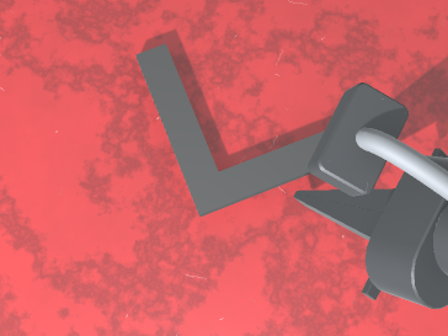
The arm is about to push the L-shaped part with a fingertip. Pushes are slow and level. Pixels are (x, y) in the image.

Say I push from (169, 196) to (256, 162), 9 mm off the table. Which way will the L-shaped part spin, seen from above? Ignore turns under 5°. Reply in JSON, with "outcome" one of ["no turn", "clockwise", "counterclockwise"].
{"outcome": "counterclockwise"}

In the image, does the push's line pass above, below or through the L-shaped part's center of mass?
Below it

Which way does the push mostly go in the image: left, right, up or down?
right
